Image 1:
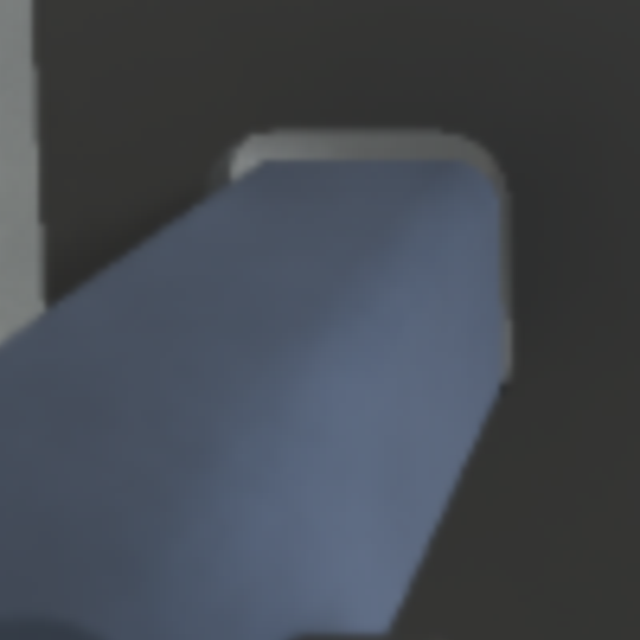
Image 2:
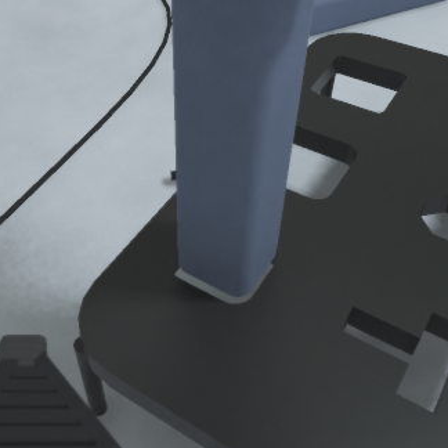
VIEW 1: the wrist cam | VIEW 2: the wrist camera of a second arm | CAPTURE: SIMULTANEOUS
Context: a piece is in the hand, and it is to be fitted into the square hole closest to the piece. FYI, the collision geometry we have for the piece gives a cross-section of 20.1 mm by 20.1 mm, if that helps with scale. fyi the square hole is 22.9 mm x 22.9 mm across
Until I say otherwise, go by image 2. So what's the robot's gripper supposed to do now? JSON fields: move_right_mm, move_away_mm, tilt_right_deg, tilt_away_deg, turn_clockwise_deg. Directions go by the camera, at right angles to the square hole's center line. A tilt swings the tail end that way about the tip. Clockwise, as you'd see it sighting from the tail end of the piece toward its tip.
{"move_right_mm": -0.7, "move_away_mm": 0.7, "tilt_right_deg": 0, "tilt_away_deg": 0, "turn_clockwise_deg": 0}
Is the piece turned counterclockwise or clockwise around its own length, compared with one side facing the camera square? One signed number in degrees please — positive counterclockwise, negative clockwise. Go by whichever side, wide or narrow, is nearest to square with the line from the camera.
-27.0
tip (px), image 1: x=366, y=291
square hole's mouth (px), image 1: x=359, y=282
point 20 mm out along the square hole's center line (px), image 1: x=307, y=340
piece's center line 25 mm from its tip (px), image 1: x=301, y=369
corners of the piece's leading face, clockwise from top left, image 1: x=229, y=158, x=498, y=158, x=502, y=421, x=237, y=421
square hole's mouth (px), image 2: x=224, y=258
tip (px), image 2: x=227, y=256
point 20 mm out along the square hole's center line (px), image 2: x=227, y=205
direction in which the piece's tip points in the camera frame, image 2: [0.05, 0.69, 0.72]
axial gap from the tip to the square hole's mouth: 1.8 mm
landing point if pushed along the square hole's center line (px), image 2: x=227, y=261
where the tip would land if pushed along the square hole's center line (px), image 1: x=371, y=286
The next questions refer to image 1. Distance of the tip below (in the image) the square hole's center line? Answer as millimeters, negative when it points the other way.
0.3
